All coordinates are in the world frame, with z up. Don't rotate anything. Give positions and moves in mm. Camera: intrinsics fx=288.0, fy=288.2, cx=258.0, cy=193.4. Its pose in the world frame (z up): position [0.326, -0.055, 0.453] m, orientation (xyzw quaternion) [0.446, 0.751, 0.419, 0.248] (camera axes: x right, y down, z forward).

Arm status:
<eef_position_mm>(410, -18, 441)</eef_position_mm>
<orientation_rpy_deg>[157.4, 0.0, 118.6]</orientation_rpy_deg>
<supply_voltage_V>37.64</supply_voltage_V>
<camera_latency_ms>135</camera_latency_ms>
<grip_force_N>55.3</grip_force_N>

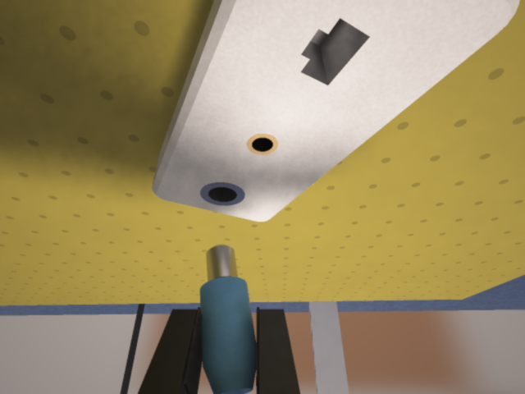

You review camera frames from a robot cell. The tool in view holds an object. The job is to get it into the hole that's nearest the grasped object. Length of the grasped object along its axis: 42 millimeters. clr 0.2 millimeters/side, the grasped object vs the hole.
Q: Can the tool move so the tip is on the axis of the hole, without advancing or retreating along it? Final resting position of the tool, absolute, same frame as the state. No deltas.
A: (403, -21, 441)
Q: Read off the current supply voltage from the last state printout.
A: 37.64 V
